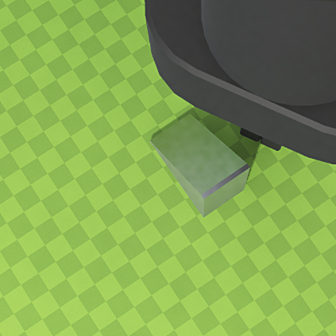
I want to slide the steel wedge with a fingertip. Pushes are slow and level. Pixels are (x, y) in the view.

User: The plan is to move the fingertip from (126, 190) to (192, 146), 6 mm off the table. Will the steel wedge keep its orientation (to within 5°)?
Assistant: No

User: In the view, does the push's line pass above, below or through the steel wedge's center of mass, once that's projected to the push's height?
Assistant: Above it
